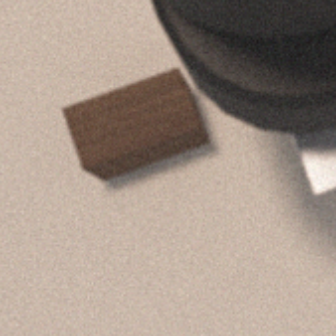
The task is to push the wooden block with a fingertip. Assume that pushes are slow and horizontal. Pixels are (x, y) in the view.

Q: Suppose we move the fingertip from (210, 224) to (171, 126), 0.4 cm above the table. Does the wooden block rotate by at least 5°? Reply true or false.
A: true
